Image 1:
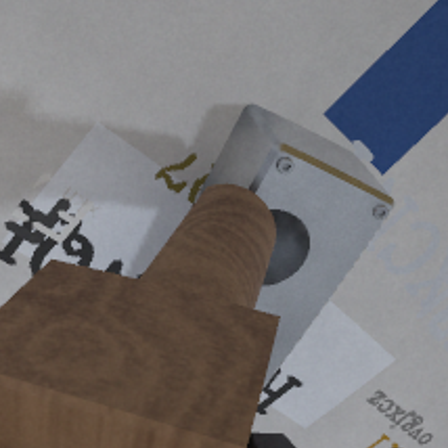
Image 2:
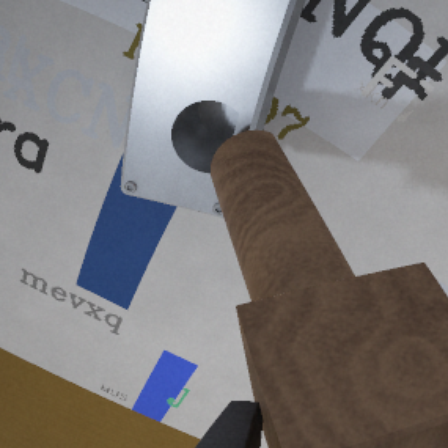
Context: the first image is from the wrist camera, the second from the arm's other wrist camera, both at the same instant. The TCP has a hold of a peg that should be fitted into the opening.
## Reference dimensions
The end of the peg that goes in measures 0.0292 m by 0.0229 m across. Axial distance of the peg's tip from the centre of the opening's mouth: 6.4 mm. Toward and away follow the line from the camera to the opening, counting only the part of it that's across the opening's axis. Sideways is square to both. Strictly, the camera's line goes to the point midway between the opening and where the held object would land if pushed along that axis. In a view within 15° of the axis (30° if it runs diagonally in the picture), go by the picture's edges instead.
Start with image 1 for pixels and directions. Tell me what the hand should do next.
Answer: Swing the peg's back end 16° right and 19° away from the camera, pivoting on its tip. Turn it 18° clockwise, as seen from its back end. Move the peg 9.0 mm right and 16.3 mm away from the camera. Then guide it straight in.
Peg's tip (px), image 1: (227, 230)
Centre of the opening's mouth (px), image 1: (266, 249)
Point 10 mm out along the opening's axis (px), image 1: (274, 266)
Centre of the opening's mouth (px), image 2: (209, 137)
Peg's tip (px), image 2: (251, 166)
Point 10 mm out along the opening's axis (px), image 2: (201, 147)
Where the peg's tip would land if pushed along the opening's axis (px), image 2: (254, 159)
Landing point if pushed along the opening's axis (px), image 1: (223, 219)
